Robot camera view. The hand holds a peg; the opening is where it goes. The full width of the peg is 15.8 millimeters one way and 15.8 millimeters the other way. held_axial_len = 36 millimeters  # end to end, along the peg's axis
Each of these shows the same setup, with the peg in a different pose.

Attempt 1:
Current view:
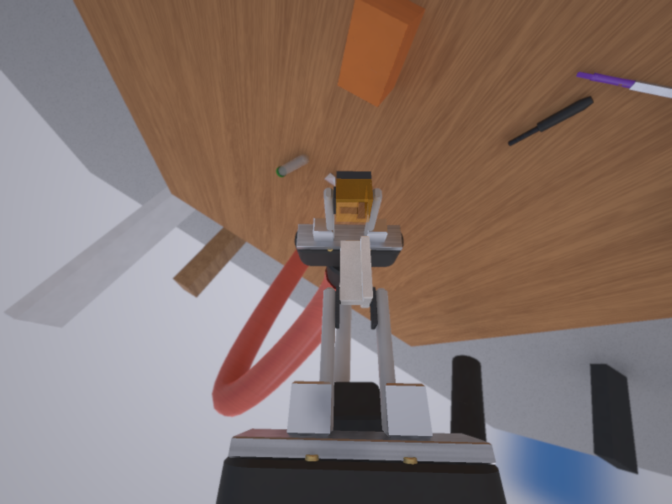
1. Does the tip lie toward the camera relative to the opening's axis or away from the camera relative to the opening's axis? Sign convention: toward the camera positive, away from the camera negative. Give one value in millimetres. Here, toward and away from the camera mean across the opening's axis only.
0.0
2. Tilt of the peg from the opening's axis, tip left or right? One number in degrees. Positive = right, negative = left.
0
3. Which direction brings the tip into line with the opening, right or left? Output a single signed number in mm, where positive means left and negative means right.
0.0
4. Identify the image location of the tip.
[354, 243]
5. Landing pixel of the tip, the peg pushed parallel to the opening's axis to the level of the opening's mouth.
[353, 211]
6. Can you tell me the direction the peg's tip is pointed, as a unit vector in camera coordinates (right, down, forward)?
[0.02, -0.87, 0.50]

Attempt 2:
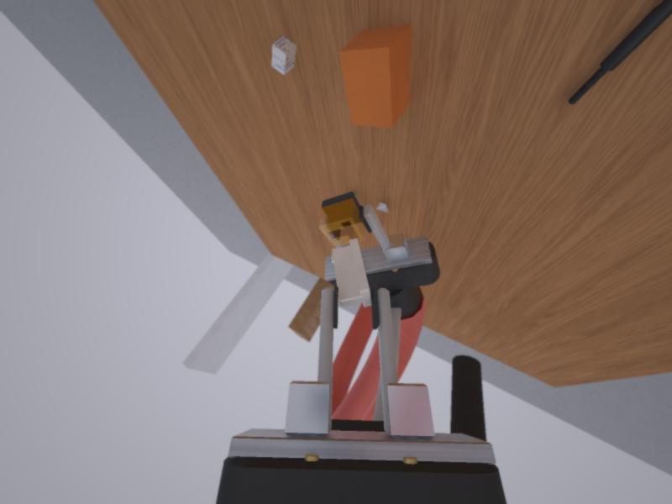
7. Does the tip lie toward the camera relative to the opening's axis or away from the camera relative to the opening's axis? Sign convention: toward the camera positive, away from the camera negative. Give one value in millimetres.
-0.3
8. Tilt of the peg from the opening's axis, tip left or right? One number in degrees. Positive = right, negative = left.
-11
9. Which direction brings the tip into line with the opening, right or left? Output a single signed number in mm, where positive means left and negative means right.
3.3
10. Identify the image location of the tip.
[346, 249]
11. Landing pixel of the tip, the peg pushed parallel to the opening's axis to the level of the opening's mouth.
[347, 234]
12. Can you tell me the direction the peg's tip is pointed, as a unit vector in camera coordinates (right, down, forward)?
[-0.11, -0.73, 0.67]

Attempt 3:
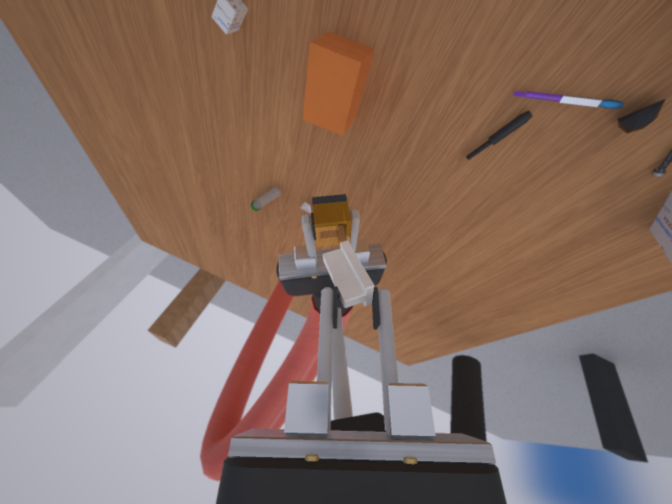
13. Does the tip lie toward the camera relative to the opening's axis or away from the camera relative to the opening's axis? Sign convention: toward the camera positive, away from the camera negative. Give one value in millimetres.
-2.5
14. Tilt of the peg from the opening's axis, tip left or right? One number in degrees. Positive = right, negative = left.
-13
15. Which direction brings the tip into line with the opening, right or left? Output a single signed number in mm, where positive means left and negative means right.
-0.8
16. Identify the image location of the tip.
[335, 253]
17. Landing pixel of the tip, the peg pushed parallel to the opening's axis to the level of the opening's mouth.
[332, 237]
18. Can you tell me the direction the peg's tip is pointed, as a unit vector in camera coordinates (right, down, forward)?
[-0.34, -0.65, 0.68]

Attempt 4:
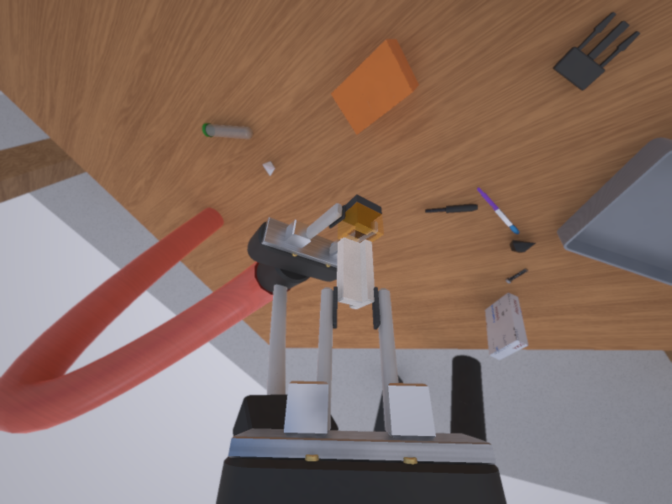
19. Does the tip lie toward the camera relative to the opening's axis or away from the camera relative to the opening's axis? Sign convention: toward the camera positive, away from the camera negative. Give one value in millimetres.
16.5
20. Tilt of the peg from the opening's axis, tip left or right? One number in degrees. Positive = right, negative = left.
0
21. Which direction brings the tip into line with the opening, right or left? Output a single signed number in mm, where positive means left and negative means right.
-5.1
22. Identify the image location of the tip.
[352, 243]
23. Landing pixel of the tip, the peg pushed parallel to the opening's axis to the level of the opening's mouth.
[351, 222]
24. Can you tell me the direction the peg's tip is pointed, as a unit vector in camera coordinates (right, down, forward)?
[0.02, -0.86, 0.50]
